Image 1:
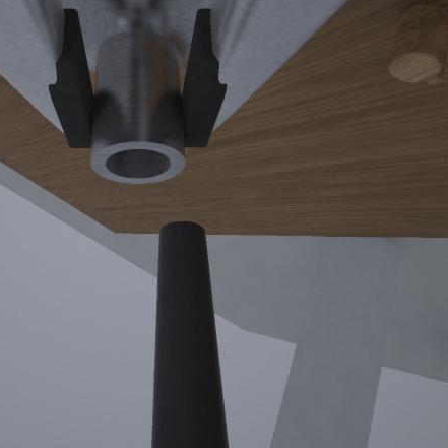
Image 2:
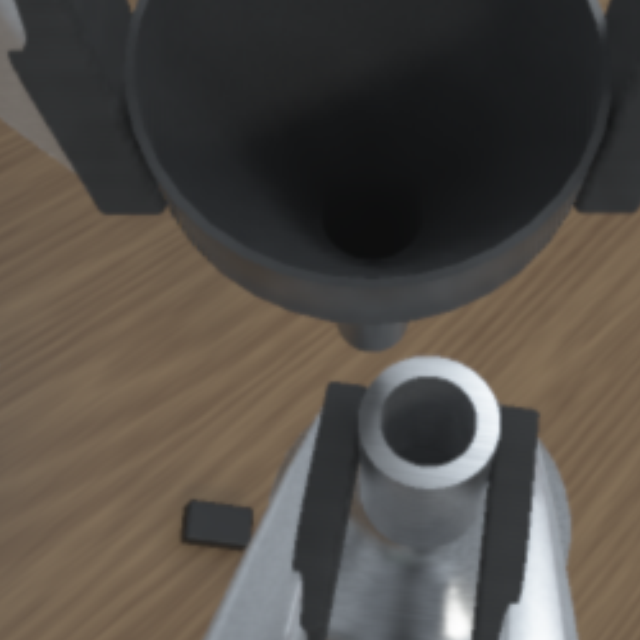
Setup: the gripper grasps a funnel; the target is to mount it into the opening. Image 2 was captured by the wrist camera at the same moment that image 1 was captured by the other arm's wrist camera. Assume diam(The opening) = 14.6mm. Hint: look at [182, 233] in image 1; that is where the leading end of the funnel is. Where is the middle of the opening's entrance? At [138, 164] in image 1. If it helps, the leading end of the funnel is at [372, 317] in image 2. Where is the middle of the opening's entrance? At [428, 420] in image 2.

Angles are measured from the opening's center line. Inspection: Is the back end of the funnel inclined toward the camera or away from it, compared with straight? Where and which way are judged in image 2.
The back end is inclined 11° toward the camera.
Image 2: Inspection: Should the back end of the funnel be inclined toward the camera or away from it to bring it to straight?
The back end should be inclined 11° away from the camera.
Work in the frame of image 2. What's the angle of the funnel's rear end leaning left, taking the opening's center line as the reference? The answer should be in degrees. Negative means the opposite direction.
-1
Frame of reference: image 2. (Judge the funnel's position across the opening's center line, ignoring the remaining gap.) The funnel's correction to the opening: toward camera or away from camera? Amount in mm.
Toward camera, 10 mm.
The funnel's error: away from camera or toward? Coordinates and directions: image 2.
Away from the camera.
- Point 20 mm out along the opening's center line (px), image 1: [138, 253]
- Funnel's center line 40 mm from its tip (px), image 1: [189, 441]
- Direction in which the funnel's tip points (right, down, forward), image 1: [0.03, -0.77, 0.64]
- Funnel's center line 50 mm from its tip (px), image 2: [371, 178]
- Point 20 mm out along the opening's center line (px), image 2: [434, 362]
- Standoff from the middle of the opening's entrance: 13 mm
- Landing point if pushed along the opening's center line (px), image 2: [372, 355]
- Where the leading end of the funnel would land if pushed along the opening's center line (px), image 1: [179, 181]
